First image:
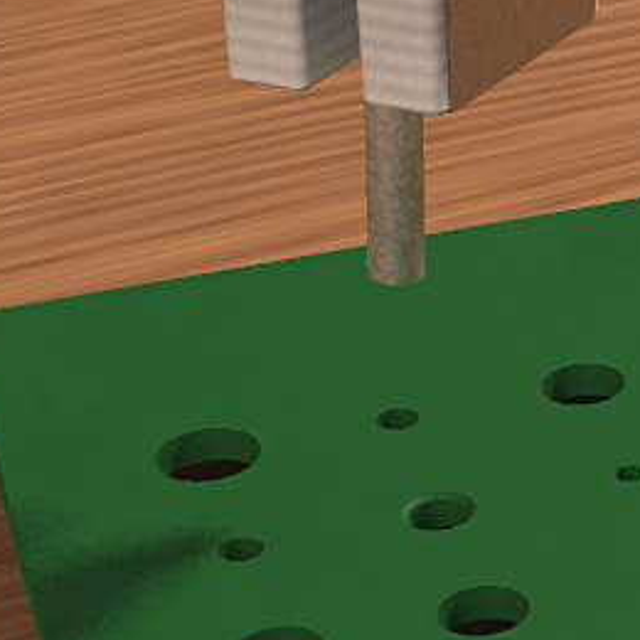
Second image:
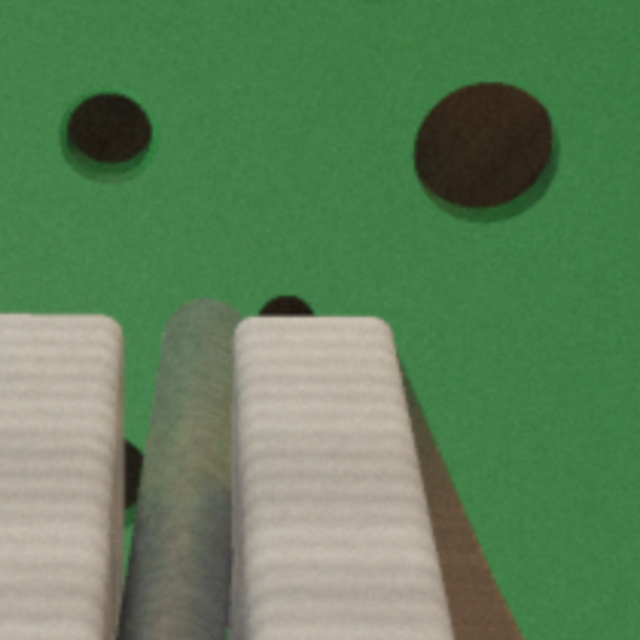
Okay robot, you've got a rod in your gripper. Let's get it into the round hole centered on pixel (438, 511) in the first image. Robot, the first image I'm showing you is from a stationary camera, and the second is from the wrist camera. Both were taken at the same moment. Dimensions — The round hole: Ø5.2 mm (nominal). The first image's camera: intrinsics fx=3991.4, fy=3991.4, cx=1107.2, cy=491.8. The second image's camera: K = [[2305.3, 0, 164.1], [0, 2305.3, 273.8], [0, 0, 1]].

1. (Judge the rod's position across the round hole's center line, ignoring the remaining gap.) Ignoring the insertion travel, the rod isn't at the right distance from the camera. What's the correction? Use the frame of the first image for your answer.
Bring it closer to the camera.

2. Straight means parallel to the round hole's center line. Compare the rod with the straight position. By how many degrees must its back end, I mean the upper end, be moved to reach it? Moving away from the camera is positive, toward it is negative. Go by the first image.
-2.1°

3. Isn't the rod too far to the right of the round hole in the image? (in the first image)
No

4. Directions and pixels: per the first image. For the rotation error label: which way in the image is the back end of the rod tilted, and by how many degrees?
Right, 5.3°
